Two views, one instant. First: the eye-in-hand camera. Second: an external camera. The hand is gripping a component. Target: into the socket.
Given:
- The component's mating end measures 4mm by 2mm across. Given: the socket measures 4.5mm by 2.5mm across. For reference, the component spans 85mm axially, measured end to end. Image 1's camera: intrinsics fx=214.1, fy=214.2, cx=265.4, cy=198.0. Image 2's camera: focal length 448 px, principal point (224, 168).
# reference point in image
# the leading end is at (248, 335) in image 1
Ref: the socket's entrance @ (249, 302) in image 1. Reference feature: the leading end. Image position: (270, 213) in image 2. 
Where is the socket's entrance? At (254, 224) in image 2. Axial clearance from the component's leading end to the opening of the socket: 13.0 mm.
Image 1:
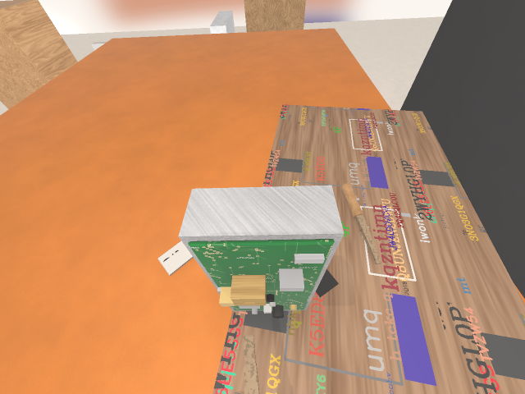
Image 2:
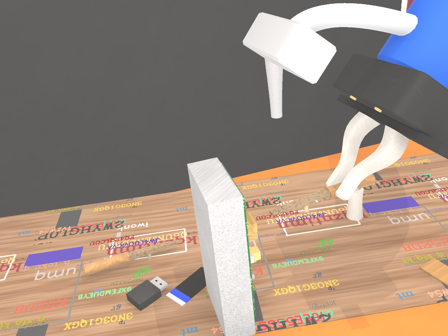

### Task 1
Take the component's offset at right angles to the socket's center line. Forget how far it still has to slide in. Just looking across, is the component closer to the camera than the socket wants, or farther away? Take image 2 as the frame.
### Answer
closer
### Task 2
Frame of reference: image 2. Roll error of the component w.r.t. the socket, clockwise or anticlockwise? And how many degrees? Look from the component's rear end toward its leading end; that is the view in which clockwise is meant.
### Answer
Can't tell exactly from this view: somewhere between 19 deg clockwise and 21 deg anticlockwise. A closer look or another angle would help.
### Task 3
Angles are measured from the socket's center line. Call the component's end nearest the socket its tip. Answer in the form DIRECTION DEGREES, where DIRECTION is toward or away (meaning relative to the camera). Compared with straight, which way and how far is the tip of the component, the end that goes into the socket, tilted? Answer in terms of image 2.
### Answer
toward 6
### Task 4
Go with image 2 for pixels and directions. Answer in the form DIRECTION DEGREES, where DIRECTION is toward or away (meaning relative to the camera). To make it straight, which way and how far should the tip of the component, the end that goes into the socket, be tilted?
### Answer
away 6
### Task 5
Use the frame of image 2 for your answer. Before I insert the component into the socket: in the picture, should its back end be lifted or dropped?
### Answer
Dropped
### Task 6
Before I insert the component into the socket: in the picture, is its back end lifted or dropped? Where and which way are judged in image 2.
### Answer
Lifted
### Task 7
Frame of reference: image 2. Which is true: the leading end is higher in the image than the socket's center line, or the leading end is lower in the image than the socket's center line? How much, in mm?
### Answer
4.7 mm higher
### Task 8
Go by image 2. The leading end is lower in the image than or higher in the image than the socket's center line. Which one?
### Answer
higher
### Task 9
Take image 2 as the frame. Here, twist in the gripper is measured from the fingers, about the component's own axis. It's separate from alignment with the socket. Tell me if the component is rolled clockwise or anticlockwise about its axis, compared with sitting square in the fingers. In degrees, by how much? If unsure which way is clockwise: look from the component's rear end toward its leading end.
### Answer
Unclear from this view: probably between 7 deg clockwise and 33 deg anticlockwise. A closer look or another angle would help.
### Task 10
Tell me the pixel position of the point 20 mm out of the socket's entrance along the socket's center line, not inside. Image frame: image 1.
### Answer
(246, 358)
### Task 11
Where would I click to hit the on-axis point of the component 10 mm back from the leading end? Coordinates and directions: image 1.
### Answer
(250, 368)
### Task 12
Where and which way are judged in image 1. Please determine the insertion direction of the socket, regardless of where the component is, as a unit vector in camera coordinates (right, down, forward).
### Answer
[0.00, -0.78, 0.63]
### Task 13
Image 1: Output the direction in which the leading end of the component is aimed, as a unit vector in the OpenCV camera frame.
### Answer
[-0.12, -0.77, 0.63]
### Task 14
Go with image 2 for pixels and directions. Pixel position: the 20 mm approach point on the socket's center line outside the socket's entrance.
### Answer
(281, 217)
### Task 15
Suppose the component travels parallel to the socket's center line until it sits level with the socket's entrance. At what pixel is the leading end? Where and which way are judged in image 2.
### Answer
(253, 217)
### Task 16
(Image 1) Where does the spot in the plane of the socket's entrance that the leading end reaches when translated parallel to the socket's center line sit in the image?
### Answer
(250, 299)
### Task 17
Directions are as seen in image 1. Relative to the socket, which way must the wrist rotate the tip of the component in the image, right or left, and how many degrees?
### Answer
Right, 7 degrees
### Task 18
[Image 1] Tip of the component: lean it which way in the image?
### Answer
Right
